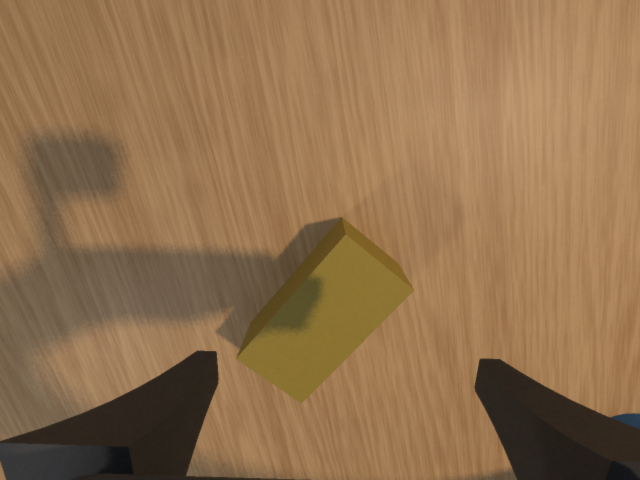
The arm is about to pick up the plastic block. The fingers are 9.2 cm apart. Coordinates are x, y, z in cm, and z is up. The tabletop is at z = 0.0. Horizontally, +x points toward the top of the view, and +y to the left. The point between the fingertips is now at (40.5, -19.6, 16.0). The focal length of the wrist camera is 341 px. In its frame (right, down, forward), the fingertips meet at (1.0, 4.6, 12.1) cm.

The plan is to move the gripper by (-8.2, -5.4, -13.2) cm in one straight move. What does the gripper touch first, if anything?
The plastic block

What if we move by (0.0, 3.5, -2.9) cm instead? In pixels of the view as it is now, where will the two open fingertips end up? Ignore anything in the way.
(158, 323) and (368, 329)

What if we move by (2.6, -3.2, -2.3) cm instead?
(309, 273) and (541, 279)

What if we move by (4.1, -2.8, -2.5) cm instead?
(298, 235) and (535, 241)

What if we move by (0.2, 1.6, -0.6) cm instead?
(178, 352) and (426, 359)

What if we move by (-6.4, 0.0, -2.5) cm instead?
(244, 446) and (437, 452)

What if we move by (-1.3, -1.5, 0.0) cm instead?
(261, 397) and (513, 404)

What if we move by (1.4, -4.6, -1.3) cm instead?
(344, 314) and (588, 321)

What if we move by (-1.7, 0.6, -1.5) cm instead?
(217, 379) and (440, 385)
